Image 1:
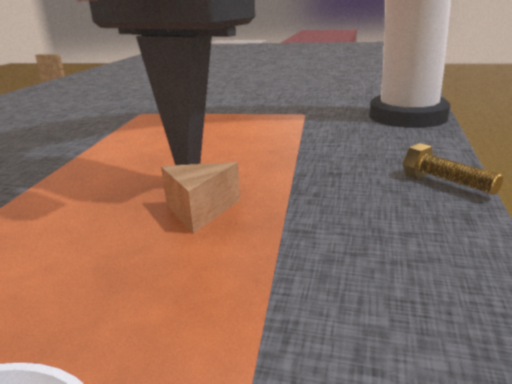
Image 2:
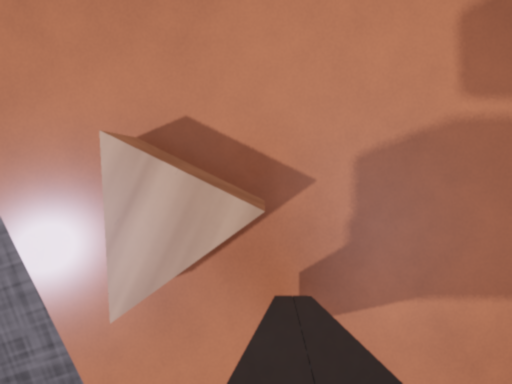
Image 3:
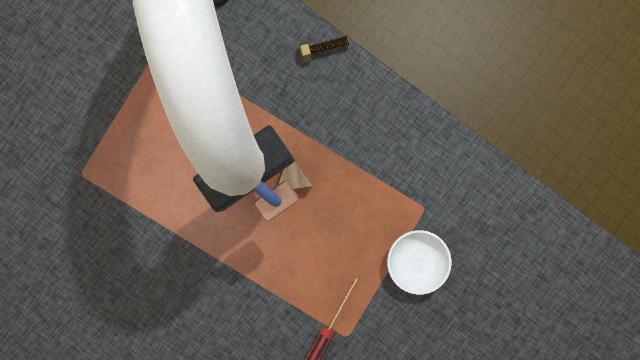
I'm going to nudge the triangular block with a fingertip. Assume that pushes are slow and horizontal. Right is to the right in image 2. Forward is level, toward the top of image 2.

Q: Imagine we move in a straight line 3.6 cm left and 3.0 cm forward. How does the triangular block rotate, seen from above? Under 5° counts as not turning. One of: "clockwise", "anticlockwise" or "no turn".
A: no turn

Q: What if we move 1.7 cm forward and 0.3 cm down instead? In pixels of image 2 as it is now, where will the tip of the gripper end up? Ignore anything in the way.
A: (292, 267)

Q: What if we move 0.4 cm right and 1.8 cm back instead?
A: (304, 369)

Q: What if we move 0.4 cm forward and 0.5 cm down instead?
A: (291, 302)

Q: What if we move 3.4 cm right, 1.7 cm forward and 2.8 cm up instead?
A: (430, 296)
